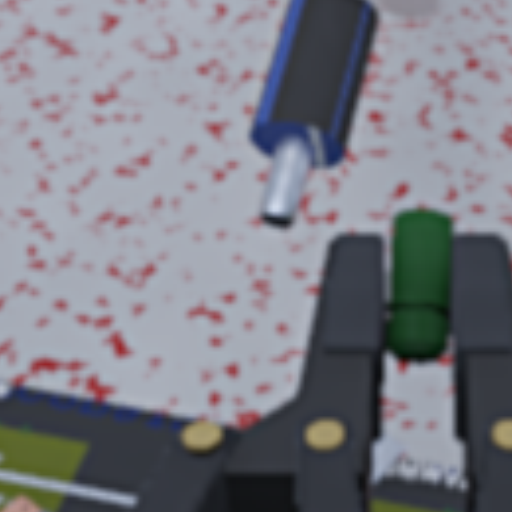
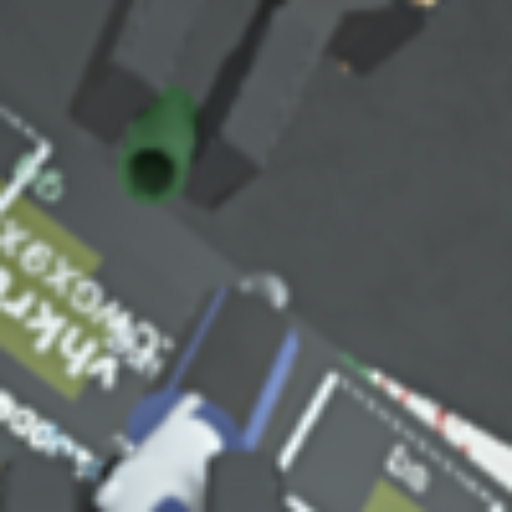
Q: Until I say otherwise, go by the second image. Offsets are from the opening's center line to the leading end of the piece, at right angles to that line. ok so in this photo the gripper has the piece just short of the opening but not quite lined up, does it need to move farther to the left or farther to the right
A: farther to the left
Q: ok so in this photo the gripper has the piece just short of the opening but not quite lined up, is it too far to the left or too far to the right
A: too far to the right
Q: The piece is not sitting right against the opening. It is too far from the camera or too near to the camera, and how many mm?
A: Too far from the camera, by 15.0 mm.
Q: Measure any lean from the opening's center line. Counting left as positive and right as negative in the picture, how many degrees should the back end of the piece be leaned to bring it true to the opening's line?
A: -9°
